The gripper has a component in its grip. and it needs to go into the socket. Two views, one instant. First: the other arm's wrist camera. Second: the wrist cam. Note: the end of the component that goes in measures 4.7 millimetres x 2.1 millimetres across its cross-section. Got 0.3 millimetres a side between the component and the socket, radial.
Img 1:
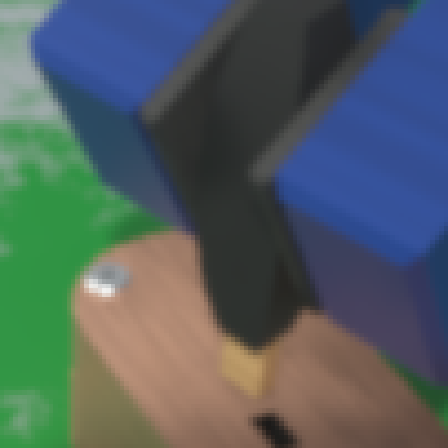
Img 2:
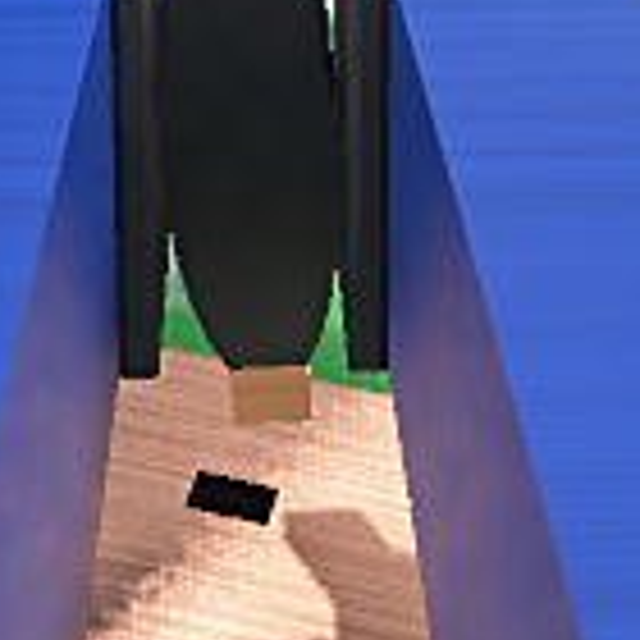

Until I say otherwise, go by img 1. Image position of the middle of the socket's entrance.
[275, 431]
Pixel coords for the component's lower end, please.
[246, 381]
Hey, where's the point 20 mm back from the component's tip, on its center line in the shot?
[271, 213]
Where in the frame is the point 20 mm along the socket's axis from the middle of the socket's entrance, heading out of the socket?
[302, 264]
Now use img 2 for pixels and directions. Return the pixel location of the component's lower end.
[273, 409]
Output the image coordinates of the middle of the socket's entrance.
[232, 497]
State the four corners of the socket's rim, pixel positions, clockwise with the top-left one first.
[198, 469], [280, 488], [267, 526], [183, 507]
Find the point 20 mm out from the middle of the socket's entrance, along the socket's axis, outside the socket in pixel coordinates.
[224, 286]
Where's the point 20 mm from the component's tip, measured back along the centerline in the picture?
[254, 173]
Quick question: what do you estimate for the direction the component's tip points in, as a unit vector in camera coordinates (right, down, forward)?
[0.01, 0.79, 0.61]
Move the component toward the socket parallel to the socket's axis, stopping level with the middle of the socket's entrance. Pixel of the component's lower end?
[274, 468]
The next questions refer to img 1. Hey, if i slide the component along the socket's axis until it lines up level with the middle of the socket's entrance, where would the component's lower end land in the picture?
[240, 427]
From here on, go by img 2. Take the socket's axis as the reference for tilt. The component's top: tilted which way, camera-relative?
Away from the camera.
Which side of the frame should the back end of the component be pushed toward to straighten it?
Right
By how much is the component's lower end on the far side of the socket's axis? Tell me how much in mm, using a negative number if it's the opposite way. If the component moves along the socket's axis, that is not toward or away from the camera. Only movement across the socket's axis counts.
2
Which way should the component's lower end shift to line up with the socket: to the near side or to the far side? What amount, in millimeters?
2 mm to the near side
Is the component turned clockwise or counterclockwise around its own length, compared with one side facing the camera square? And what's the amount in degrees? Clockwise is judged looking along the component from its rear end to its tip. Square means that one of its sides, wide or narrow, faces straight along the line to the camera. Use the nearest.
2.6 degrees clockwise
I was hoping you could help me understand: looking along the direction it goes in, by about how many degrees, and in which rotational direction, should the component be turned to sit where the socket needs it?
17.5° clockwise
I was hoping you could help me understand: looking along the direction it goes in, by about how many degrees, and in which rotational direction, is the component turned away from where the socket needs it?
17.5° counterclockwise
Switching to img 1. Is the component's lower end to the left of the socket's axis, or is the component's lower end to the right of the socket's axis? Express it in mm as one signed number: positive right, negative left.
-3
